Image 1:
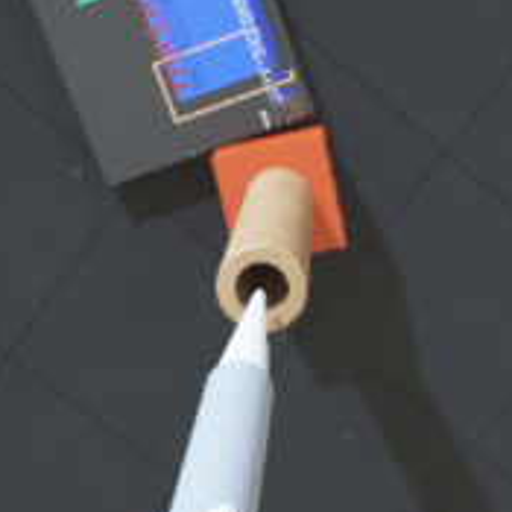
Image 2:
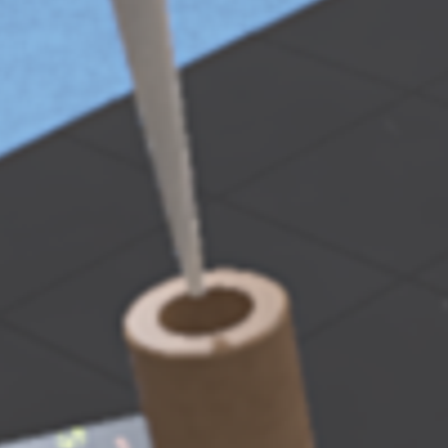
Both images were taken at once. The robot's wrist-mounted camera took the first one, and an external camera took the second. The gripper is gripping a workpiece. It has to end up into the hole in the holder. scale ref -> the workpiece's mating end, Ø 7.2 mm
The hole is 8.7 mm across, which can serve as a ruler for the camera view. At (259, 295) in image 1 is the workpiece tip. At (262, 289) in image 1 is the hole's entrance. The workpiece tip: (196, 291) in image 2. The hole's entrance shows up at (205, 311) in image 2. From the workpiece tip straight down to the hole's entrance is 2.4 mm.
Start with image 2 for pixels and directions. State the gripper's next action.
It's lined up and straight, so slide it straight in.

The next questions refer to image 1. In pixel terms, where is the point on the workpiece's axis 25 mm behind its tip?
(251, 336)

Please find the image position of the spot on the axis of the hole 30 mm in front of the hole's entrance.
(252, 336)

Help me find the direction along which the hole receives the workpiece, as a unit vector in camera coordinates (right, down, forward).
[-0.04, -0.36, 0.93]

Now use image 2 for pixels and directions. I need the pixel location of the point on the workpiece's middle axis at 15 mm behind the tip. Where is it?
(165, 134)

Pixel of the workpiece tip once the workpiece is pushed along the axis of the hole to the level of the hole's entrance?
(201, 314)

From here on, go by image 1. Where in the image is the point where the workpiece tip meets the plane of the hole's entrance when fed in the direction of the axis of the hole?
(260, 292)

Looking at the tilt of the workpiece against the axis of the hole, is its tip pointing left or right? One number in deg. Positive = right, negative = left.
0
